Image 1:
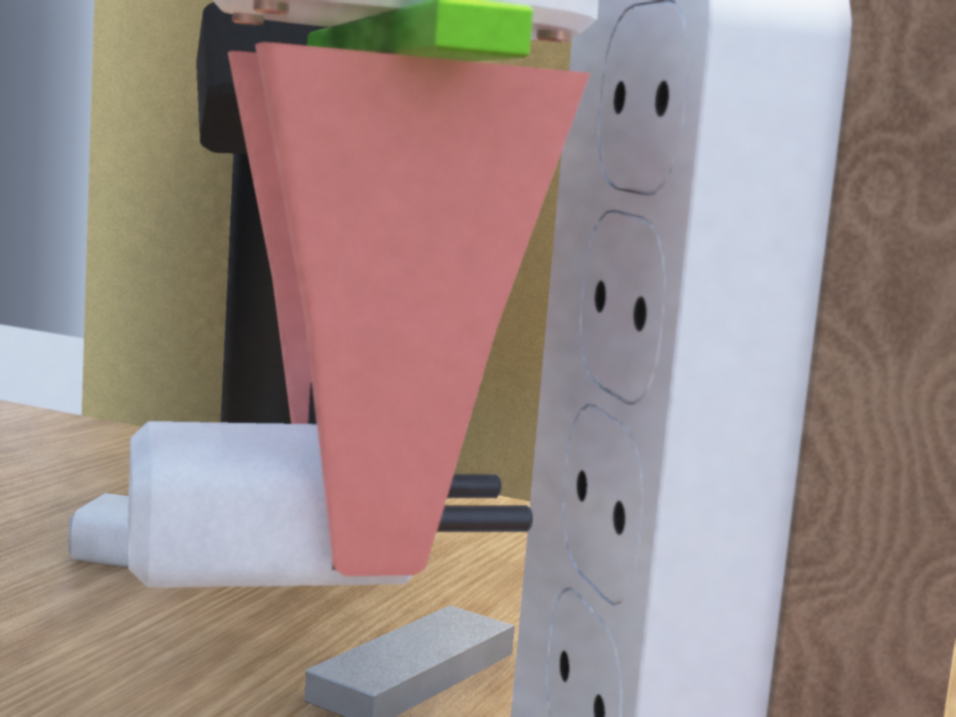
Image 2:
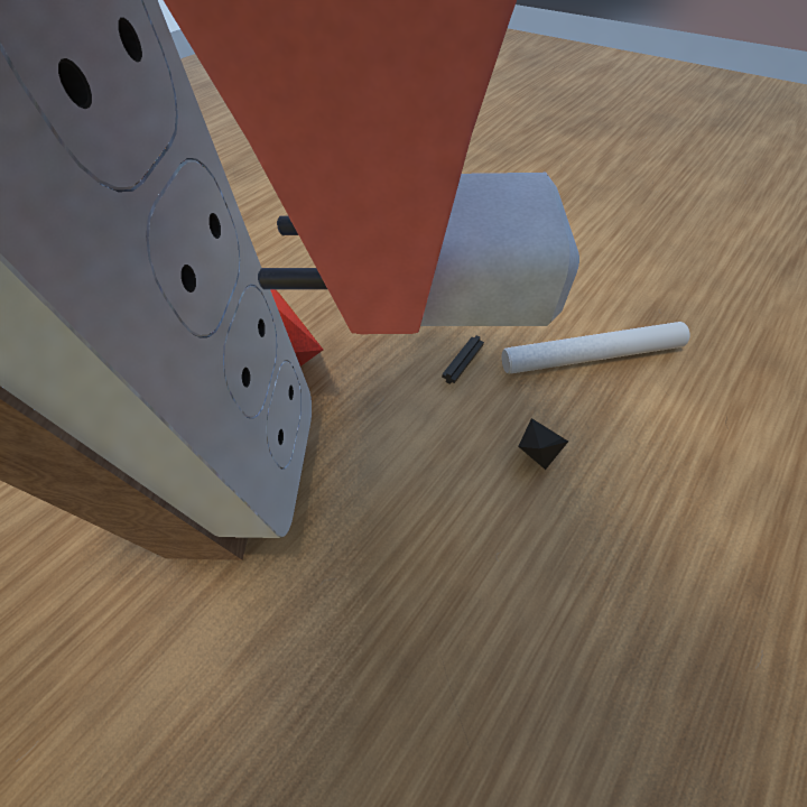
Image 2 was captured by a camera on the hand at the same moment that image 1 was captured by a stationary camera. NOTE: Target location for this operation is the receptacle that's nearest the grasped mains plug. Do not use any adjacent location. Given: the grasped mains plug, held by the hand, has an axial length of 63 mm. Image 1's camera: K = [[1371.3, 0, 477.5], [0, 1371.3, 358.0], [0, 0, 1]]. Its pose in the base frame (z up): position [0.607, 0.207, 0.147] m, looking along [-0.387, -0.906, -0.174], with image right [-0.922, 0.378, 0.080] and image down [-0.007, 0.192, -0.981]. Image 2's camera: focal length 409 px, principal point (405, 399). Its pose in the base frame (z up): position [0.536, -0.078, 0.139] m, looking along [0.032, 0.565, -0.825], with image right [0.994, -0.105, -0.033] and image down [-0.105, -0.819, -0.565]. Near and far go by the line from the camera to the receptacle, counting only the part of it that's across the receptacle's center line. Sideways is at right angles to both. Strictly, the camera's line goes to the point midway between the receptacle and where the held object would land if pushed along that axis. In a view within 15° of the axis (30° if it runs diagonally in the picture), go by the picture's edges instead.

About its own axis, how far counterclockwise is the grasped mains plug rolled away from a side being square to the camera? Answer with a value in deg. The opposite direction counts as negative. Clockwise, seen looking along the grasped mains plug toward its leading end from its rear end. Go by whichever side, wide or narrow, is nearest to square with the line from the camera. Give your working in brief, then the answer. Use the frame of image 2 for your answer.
Across its leading end, its midline runs from (267, 242) to (273, 258)
Square to the camera, that would run from (269, 240) to (271, 260)
So it's rolled about 35° counterclockwise
=> 35

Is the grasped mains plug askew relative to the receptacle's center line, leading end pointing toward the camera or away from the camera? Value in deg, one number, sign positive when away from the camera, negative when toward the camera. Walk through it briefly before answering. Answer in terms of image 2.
If it were straight, the grasped mains plug would be seen about 70° from end-on
It's seen about 70° from end-on
Its rear end leans 70 - 70 = 0°
=> 0

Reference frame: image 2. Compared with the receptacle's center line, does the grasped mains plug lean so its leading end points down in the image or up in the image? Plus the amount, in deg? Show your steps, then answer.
Leading end at (270, 250)
50 mm back along its center line: (497, 249)
If it were straight, that would be at (497, 248)
The difference has a component of 0.7 px down in the image
At about 4.91 px/mm, that's 0.7 / 4.91 = 0.1 mm
Its rear end leans asin(0.1 / 50) = 0° that way
=> 0°

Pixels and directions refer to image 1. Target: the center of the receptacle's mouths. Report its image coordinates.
(599, 501)

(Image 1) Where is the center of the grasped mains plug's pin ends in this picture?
(513, 501)

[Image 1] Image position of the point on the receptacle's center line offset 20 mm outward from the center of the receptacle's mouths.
(487, 500)

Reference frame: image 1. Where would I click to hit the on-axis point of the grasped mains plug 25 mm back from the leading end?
(367, 501)

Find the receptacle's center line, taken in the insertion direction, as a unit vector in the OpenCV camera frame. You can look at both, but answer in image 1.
[0.96, 0.03, 0.26]

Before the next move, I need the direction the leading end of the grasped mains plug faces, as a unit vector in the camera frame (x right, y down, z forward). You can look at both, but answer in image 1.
[0.96, 0.03, 0.26]

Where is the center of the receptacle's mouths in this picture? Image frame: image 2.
(202, 250)

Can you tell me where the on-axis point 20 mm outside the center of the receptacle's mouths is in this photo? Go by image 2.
(290, 249)

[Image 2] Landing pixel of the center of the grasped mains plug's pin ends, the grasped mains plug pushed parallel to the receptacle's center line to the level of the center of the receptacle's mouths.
(203, 251)

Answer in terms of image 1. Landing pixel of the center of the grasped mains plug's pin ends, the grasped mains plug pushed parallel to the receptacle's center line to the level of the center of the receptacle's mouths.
(599, 502)
